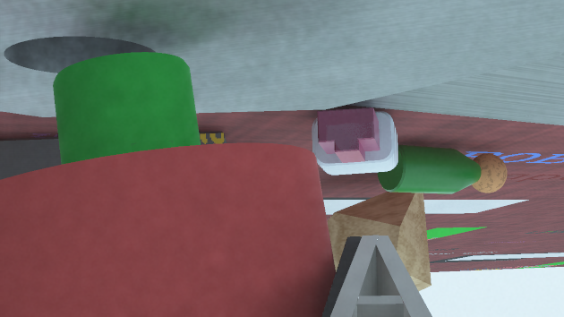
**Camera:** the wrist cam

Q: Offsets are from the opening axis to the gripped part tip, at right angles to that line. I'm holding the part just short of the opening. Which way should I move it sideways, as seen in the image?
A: Left.
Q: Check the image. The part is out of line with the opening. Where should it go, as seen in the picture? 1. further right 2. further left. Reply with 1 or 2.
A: 2
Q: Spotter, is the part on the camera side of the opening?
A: Yes
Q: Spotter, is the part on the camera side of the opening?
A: Yes
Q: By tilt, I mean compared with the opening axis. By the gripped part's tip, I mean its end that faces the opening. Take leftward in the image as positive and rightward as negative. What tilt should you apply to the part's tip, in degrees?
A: -7°
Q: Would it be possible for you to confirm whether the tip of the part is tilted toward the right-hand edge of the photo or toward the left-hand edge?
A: It is tilted toward the left-hand edge.
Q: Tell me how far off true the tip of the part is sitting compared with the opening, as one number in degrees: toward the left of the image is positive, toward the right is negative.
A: 7°
